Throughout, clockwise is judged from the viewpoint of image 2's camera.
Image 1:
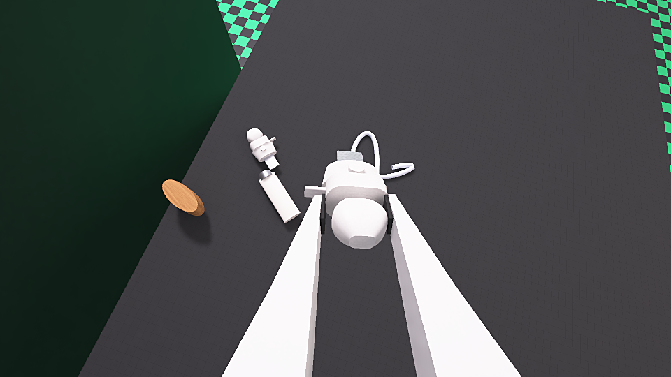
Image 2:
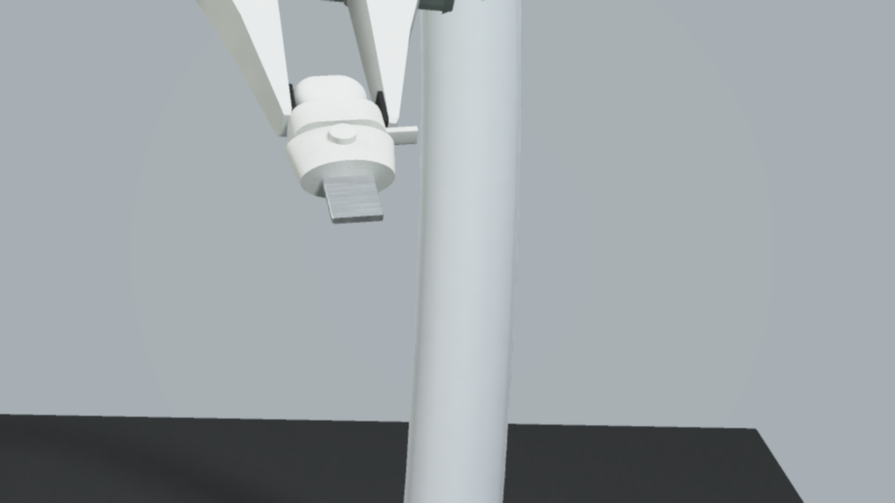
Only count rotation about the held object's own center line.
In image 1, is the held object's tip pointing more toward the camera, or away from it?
Away
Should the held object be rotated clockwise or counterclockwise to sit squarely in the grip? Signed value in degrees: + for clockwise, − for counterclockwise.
7
